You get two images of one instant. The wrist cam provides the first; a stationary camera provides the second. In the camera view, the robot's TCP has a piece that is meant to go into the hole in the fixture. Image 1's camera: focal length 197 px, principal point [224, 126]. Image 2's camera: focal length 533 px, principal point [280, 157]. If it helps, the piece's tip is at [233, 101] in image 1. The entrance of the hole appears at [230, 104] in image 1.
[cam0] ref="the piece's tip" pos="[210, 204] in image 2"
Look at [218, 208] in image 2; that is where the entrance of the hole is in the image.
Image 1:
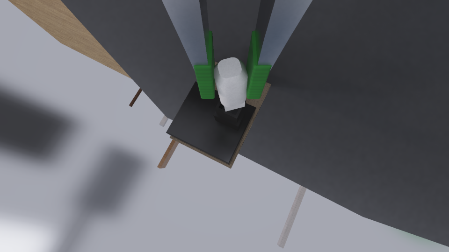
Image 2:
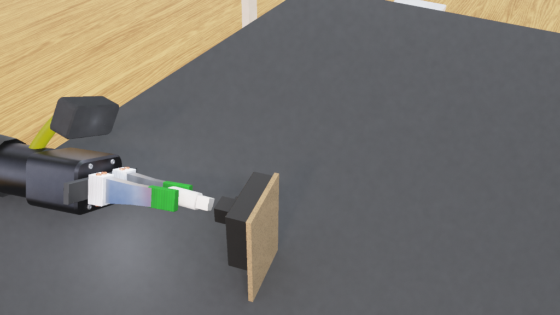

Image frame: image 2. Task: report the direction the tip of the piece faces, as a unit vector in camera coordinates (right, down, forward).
[0.95, 0.21, -0.24]
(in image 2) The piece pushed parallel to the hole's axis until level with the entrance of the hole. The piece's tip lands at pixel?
[219, 206]
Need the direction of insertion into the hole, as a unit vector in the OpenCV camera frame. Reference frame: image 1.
[0.07, 0.26, 0.96]
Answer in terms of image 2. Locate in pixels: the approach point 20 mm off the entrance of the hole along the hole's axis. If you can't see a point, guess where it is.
[198, 203]
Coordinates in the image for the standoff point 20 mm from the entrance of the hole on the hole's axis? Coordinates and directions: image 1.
[229, 93]
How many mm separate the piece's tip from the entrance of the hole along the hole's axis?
9.1 mm
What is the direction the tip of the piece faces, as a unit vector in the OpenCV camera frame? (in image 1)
[0.08, 0.24, 0.97]
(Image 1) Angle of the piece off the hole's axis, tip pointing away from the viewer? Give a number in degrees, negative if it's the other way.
0.8
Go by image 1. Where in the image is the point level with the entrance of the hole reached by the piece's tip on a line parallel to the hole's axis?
[233, 106]
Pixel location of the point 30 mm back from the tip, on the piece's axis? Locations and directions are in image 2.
[181, 197]
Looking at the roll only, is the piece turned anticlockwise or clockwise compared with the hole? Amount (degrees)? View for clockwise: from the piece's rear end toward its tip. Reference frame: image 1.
Anticlockwise, 40.0°
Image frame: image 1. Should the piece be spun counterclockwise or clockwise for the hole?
Clockwise
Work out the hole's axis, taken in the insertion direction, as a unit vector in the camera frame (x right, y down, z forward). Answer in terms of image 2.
[0.95, 0.20, -0.25]
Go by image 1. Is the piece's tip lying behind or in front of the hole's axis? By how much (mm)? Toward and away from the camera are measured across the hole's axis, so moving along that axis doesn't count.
In front, 1.5 mm
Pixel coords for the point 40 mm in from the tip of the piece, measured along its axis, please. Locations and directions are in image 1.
[230, 73]
